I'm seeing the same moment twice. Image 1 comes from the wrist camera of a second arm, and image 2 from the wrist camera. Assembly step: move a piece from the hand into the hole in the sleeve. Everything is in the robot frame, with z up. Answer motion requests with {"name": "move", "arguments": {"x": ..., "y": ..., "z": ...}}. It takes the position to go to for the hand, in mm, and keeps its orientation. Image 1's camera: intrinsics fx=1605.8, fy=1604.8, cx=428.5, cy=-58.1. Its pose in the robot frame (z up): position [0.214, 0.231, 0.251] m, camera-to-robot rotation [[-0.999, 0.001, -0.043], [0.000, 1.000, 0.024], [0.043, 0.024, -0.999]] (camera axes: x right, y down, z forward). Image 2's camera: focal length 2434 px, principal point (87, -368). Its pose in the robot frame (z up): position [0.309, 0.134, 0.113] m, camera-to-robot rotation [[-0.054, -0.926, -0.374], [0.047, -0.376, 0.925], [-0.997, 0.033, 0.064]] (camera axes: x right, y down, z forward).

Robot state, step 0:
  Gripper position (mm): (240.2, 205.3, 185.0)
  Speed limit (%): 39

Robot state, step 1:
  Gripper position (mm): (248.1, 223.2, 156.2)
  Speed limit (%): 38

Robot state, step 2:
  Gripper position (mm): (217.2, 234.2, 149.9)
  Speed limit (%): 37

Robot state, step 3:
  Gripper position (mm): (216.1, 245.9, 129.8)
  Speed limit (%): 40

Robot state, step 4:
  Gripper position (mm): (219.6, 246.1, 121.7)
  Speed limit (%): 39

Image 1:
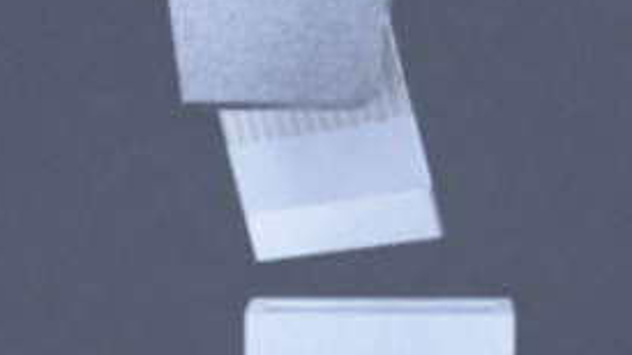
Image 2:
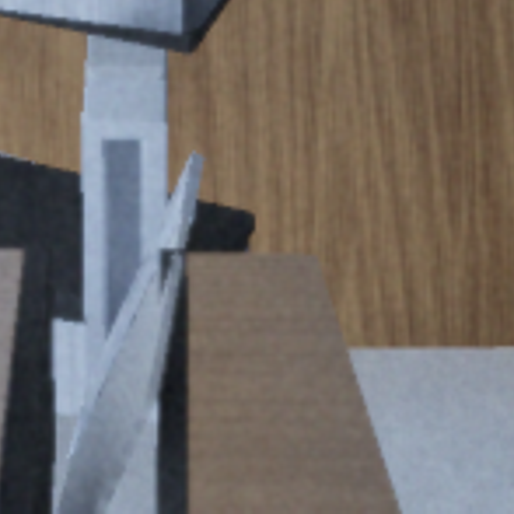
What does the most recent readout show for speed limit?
39%
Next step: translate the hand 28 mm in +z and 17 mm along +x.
{"name": "move", "arguments": {"x": 236.6, "y": 246.1, "z": 149.7}}
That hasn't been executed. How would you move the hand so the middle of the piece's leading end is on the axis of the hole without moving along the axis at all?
{"name": "move", "arguments": {"x": 217.0, "y": 246.1, "z": 123.2}}
